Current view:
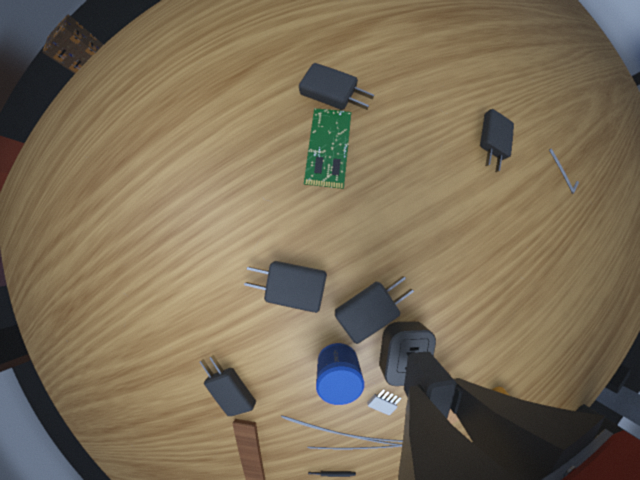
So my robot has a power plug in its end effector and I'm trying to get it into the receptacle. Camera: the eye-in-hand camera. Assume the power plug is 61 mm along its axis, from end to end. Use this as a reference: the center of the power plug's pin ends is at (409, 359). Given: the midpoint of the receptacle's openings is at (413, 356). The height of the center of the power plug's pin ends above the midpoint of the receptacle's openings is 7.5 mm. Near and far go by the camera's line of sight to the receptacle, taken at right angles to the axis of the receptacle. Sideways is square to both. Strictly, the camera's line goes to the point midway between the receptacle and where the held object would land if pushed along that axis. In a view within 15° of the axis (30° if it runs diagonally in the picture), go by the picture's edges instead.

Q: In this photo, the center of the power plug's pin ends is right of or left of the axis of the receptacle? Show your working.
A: Tip at (409, 359), receptacle at (413, 356)
Gap along the axis ≈ 7.5 mm
Pushed straight in, it lands at (406, 355)
Its miss has a component of 5.1 px left
Scale that way ≈ 1.29 px/mm
Offset = 5.1 / 1.29 = 4.0 mm
=> left
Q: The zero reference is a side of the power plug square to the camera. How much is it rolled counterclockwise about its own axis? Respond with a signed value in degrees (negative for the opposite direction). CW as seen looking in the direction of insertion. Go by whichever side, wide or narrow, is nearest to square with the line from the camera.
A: -33
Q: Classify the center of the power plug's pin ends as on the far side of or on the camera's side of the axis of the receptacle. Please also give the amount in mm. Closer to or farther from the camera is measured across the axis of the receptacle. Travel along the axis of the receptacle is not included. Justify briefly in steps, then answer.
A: Tip at (409, 359), receptacle at (413, 356)
Gap along the axis ≈ 7.5 mm
Pushed straight in, it lands at (406, 355)
Its miss has a component of 4.2 px towards the camera
Scale that way ≈ 1.03 px/mm
Offset = 4.2 / 1.03 = 4.1 mm
=> 4.1 mm to the camera's side
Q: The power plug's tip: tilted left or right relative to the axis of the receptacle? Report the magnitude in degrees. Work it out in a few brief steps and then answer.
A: Tip at (409, 359)
50 mm back along its center line: (432, 395)
If it were straight, that would be at (434, 395)
The difference has a component of 1.9 px left
At about 1.75 px/mm, that's 1.9 / 1.75 = 1.1 mm
Its rear end leans asin(1.1 / 50) = 1° that way, so its tip points right
=> 1° right
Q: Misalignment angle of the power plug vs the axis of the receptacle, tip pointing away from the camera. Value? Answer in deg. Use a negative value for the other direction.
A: 1
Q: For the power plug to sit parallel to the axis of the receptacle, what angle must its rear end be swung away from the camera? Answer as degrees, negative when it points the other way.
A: 1
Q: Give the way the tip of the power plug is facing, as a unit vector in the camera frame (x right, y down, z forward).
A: [0.05, 0.01, 1.00]
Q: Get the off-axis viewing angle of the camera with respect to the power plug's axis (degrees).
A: 32
